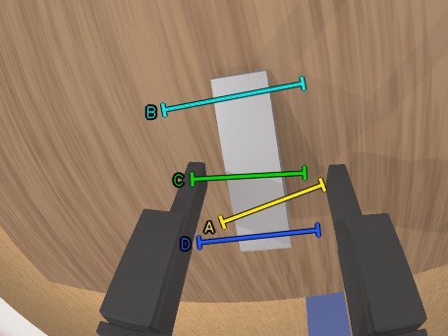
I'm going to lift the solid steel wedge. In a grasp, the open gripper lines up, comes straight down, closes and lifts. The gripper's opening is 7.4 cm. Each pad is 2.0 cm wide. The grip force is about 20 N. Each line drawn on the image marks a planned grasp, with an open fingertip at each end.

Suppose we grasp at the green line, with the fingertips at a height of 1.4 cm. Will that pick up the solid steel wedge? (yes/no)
yes
